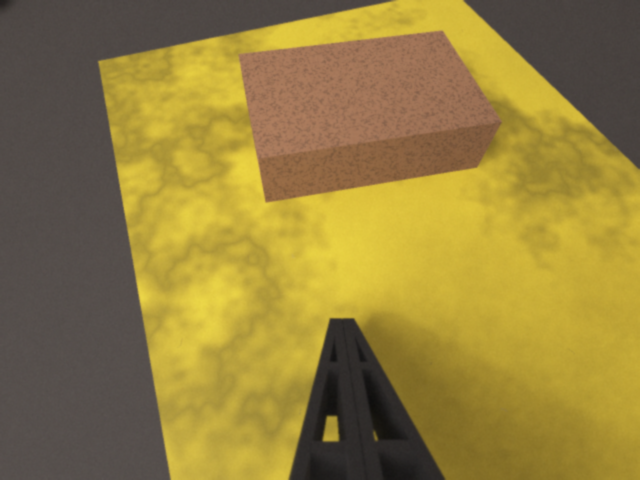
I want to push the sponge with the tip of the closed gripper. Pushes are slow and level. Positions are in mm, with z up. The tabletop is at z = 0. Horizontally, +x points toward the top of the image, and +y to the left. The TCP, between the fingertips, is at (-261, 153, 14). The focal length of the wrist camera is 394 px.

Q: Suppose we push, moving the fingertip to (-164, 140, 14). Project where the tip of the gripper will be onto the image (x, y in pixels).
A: (363, 126)

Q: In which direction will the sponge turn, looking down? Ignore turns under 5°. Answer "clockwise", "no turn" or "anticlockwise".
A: no turn
